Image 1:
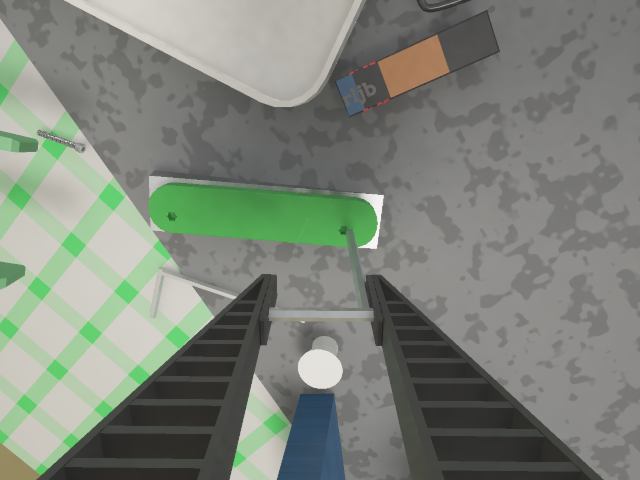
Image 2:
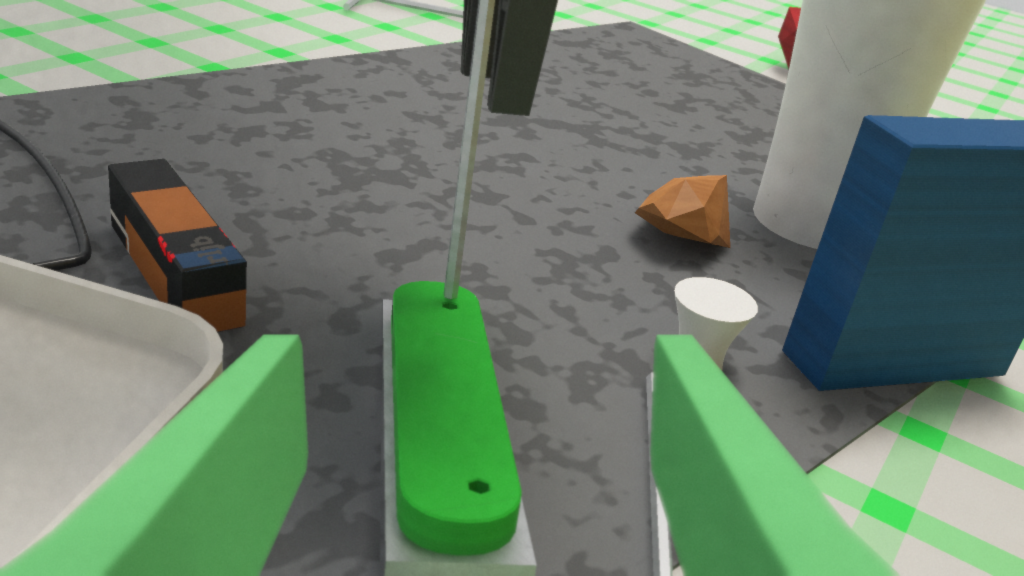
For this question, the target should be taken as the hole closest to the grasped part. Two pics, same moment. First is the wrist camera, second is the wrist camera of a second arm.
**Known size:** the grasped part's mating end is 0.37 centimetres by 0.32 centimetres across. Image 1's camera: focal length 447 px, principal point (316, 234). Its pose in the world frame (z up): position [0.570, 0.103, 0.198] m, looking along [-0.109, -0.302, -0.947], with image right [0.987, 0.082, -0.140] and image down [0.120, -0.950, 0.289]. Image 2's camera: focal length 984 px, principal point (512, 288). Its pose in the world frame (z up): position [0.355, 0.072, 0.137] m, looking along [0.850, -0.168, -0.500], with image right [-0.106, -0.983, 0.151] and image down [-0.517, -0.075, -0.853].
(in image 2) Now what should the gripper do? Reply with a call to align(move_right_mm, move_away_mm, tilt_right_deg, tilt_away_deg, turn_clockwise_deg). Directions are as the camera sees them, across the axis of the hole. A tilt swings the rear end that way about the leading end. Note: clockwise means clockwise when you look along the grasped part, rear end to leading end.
align(0.3, -2.6, 0, 0, 5)
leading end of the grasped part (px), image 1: (349, 232)
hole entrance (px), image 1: (343, 230)
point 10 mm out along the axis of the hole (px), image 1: (344, 237)
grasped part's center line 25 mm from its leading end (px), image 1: (353, 251)
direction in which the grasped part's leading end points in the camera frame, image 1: [0.01, -0.30, 0.95]
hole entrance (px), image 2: (450, 305)
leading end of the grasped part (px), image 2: (450, 296)
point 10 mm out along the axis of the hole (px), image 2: (454, 268)
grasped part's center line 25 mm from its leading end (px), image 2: (462, 201)
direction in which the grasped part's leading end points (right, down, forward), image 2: [-0.14, 0.91, 0.39]
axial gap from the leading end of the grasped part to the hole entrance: 1 mm
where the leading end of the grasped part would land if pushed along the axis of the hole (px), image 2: (449, 301)
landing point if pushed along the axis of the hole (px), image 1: (349, 231)
